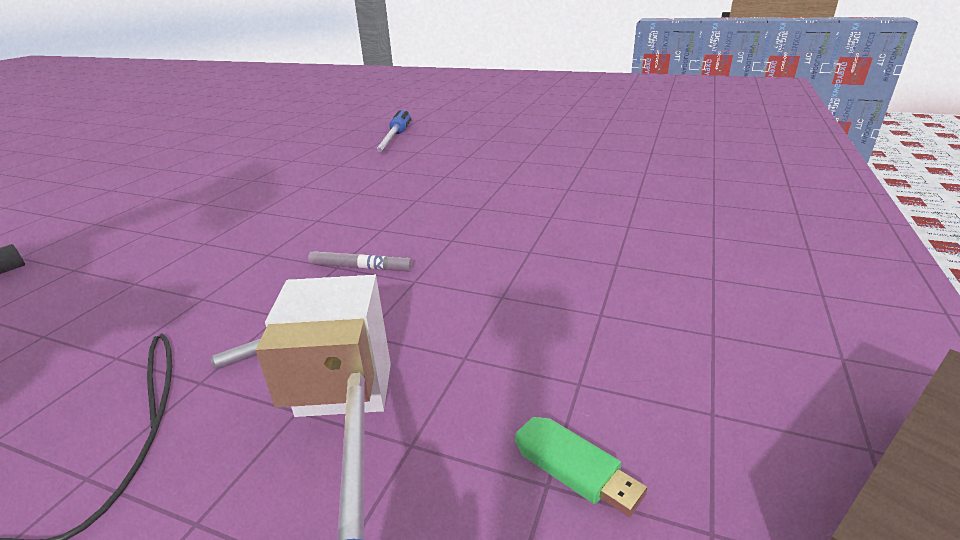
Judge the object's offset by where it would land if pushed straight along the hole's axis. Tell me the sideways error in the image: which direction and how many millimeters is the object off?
Right, 9.5 mm

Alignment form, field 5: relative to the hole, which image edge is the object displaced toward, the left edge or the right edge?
Right edge

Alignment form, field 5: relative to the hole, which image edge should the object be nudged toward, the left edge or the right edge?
Left edge

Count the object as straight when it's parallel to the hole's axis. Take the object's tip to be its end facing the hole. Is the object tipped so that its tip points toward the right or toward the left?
Its tip points toward the left.

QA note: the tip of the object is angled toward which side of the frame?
Left

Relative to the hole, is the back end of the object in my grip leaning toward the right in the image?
Yes

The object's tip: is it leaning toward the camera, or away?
away

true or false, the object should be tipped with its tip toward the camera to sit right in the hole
true

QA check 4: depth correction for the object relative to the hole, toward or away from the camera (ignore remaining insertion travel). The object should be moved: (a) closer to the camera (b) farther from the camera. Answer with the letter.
a
